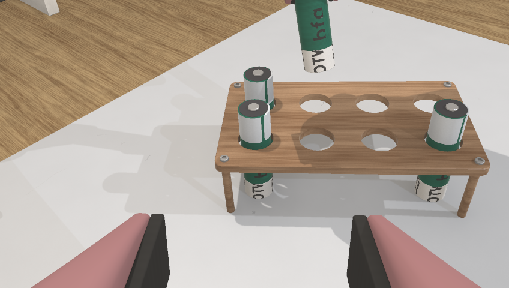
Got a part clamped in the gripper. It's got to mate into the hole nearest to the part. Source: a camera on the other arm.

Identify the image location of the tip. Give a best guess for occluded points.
[319, 67]
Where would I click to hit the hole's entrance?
[315, 102]
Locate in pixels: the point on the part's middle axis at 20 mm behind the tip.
[315, 34]
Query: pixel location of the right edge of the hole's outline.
[331, 103]
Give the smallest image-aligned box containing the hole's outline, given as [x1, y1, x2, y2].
[299, 93, 331, 112]
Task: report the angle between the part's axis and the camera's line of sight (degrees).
71
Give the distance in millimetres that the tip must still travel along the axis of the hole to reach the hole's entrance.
28.6 mm
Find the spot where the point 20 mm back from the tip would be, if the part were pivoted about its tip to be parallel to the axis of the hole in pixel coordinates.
[320, 37]
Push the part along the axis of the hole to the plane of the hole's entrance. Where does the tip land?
[318, 106]
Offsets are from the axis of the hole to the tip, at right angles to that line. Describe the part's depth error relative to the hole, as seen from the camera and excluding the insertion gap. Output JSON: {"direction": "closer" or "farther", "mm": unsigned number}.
{"direction": "closer", "mm": 3.7}
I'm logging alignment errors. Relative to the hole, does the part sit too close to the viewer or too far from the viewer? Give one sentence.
It sits too close to the viewer.
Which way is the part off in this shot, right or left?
It's off to the right.
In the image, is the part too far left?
No
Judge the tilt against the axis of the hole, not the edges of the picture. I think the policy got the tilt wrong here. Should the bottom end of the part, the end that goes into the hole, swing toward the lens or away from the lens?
away
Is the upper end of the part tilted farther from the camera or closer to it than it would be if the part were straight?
farther
